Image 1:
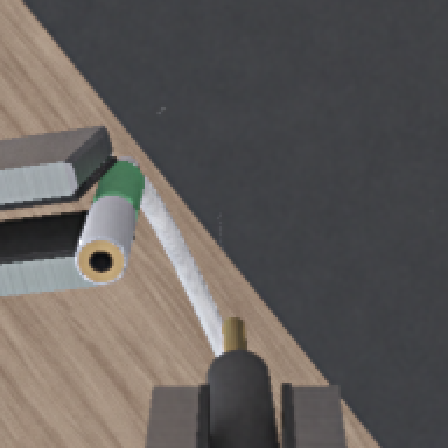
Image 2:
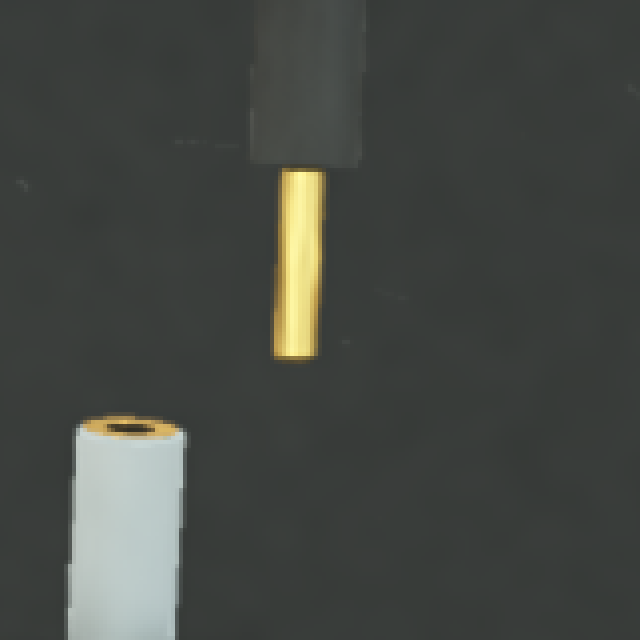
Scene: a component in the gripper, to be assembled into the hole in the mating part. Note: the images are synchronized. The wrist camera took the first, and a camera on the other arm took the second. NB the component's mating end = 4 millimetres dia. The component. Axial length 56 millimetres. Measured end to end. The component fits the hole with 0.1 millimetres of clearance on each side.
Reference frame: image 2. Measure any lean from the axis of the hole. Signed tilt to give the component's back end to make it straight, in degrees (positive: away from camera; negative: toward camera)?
-3°
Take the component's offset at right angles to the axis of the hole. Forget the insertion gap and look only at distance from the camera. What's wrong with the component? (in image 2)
Too far from the camera.
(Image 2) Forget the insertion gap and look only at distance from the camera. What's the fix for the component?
Move it toward the camera.
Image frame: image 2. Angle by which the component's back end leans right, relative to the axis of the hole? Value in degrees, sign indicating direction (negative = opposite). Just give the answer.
0
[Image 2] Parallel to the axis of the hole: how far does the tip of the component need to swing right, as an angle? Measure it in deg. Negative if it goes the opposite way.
0
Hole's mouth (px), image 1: (101, 261)
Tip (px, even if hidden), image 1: (233, 326)
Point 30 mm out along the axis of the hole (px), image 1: (78, 346)
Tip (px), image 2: (294, 360)
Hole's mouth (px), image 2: (130, 428)
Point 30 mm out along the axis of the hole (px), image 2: (148, 66)
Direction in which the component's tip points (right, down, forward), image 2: [-0.04, 1.00, 0.03]
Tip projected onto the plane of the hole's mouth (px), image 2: (292, 392)
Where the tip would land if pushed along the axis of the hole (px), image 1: (233, 317)
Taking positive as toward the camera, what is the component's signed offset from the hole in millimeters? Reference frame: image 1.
-7.2 mm
